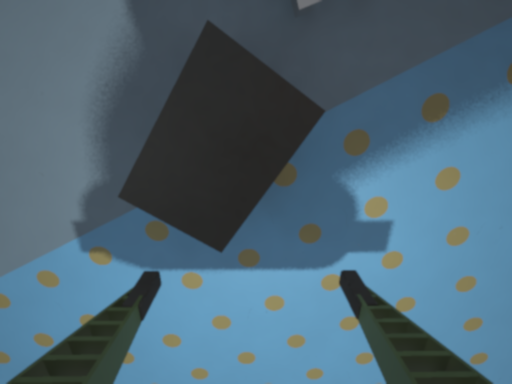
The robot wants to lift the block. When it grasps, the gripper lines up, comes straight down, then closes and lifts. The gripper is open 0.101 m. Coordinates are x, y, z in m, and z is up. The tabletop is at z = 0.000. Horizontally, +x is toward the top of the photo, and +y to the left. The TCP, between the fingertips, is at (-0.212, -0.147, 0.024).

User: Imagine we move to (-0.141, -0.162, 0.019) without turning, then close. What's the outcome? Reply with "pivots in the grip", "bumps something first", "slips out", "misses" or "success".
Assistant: bumps something first

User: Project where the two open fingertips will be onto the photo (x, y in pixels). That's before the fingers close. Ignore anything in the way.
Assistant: (175, 148) and (386, 149)

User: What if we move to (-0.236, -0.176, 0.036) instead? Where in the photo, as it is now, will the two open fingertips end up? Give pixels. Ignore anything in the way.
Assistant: (211, 326) and (392, 325)
